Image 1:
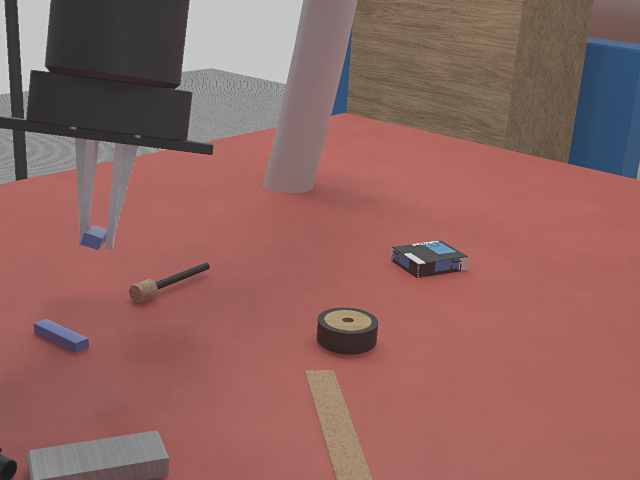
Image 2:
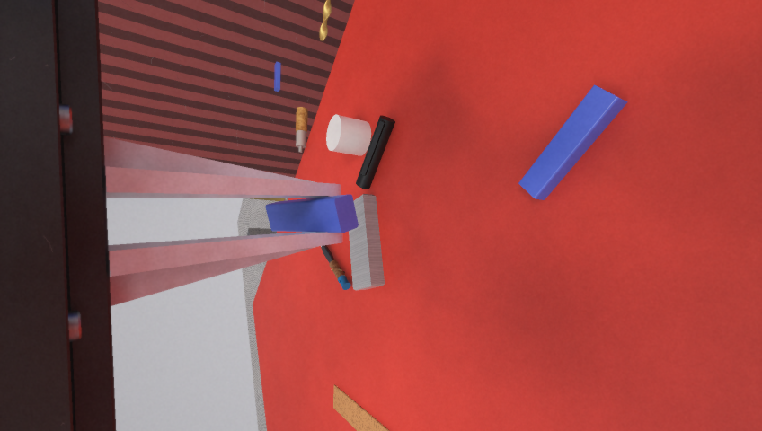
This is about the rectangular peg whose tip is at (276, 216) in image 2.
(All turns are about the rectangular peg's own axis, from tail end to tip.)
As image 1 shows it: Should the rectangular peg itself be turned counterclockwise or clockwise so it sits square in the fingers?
Counterclockwise
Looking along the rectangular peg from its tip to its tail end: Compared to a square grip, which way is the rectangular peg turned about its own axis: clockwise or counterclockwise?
Clockwise
